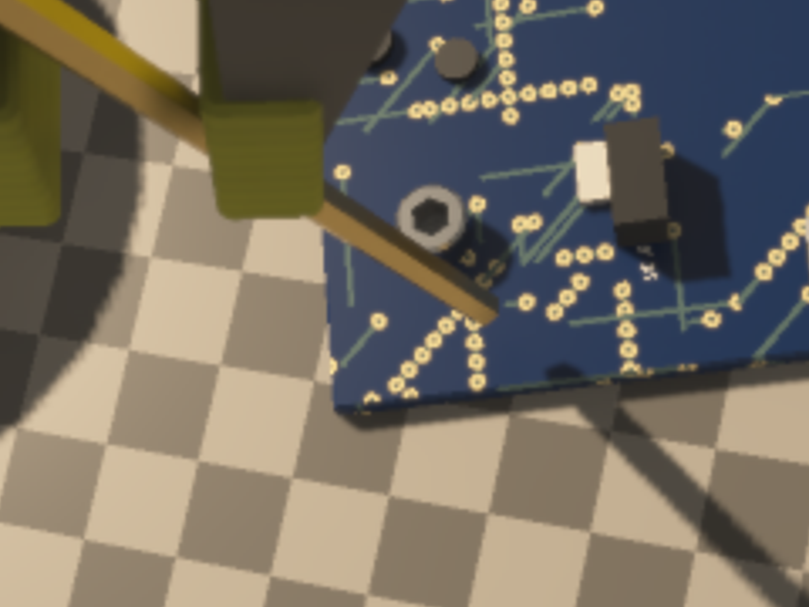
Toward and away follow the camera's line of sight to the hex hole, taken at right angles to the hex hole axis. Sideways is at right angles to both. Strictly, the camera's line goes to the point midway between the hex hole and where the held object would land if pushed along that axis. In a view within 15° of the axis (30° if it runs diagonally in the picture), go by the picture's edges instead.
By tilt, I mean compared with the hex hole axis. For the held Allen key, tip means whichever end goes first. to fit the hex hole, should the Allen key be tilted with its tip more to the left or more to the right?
left

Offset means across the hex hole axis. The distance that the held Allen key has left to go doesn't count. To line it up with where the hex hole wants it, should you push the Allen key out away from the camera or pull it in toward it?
Push out

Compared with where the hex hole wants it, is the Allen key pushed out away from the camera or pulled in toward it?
Pulled in

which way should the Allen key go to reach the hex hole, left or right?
left

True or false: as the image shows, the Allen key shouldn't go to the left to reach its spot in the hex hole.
False

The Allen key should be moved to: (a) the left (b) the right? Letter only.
a
